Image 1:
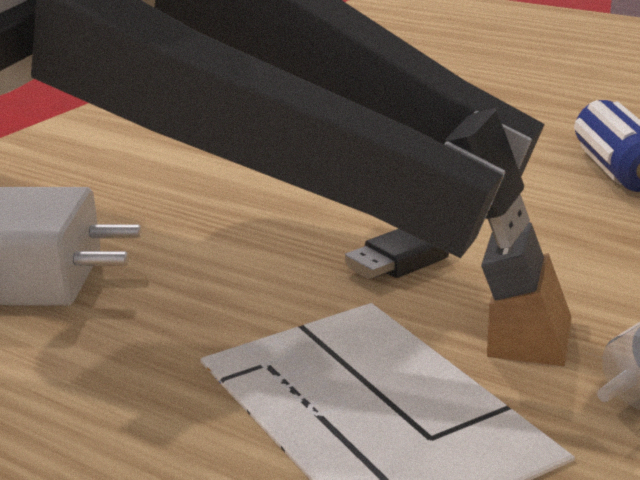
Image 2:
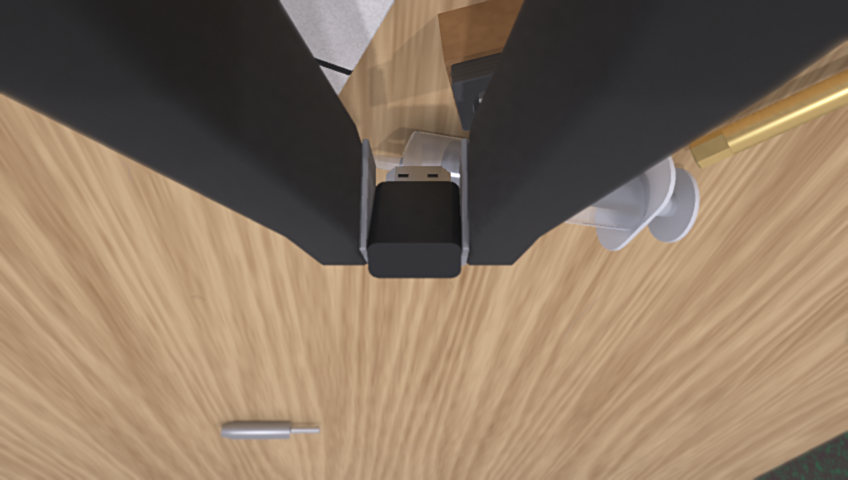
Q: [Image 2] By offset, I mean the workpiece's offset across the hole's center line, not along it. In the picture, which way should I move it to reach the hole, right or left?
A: right
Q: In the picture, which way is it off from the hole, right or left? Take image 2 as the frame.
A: left
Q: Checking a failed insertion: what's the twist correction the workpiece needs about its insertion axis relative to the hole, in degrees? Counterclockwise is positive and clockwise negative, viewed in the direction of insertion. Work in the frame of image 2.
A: 14.2°
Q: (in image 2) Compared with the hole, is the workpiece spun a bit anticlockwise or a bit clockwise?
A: clockwise
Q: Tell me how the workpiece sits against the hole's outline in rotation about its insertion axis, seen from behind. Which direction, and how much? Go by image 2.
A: Clockwise, 14.2 degrees
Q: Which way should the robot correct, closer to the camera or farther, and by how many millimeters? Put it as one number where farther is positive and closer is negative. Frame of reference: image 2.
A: -11.7 mm
